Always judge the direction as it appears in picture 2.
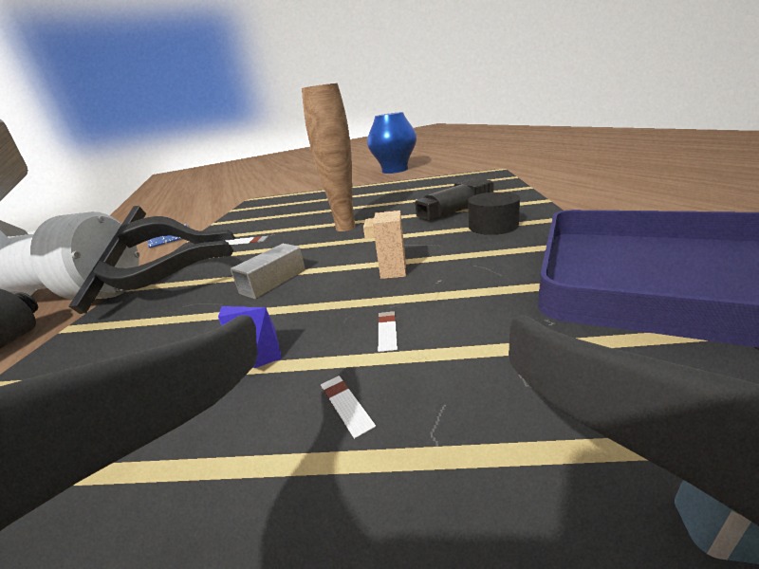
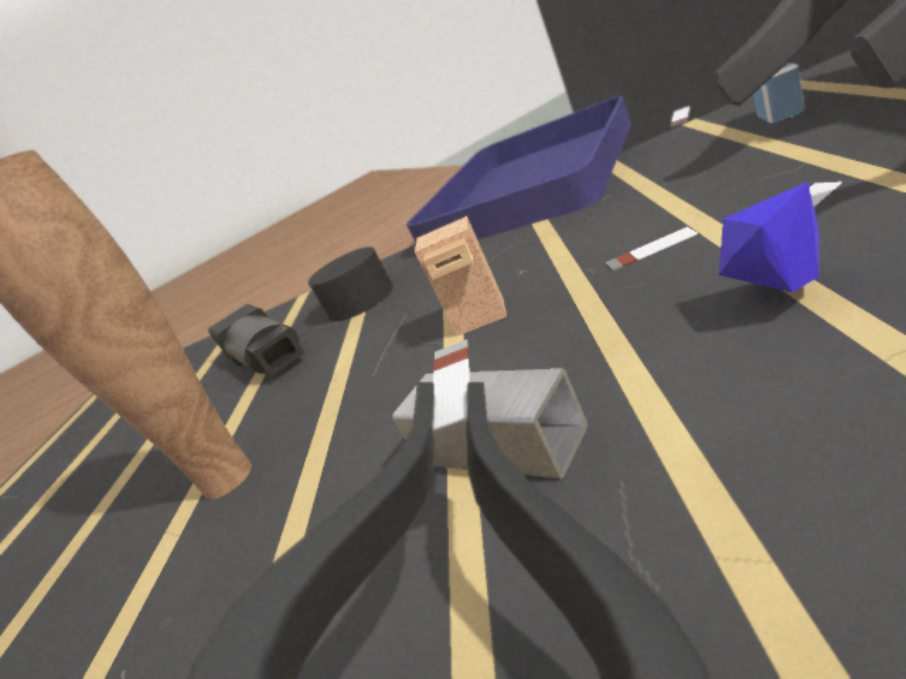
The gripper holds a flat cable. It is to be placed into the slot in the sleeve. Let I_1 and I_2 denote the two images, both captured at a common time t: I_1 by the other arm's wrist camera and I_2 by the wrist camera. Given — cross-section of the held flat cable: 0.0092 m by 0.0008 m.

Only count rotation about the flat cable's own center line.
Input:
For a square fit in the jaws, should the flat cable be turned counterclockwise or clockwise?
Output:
Clockwise
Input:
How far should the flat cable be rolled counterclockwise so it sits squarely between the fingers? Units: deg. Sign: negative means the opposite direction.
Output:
-24
